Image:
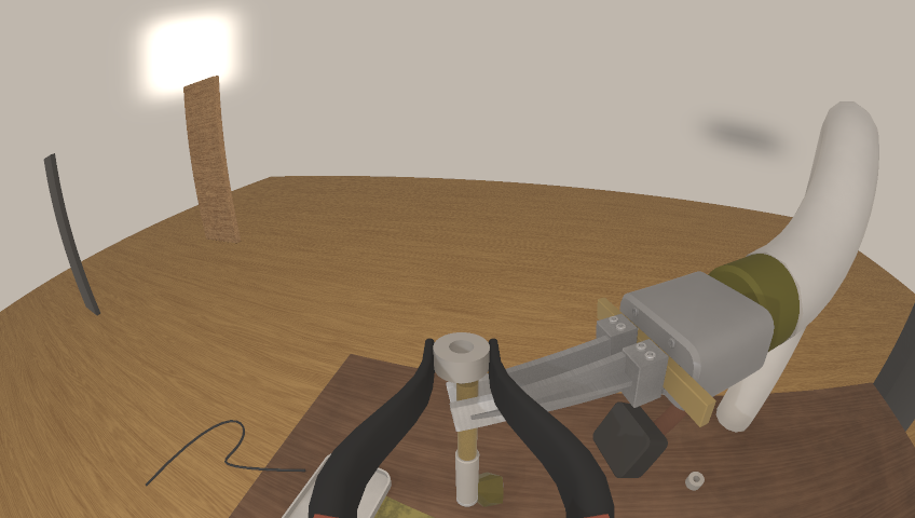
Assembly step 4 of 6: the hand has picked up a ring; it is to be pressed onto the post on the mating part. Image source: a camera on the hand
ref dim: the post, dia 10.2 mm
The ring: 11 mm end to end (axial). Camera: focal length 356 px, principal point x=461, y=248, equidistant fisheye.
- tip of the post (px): x=467, y=380
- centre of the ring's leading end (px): x=461, y=367
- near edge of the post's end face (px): x=467, y=387
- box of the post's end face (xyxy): [456, 373, 478, 387]
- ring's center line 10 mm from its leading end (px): x=461, y=348
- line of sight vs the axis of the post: 50.9°
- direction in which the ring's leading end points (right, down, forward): [0.00, 0.96, 0.29]
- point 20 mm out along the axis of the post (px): x=467, y=344
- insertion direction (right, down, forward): [0.01, 0.95, 0.31]
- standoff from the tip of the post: 7 mm
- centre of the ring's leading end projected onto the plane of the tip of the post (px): x=461, y=379
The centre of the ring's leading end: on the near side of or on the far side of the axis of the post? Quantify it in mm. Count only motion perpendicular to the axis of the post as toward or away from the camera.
far side, 1 mm
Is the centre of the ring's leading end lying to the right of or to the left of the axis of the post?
left
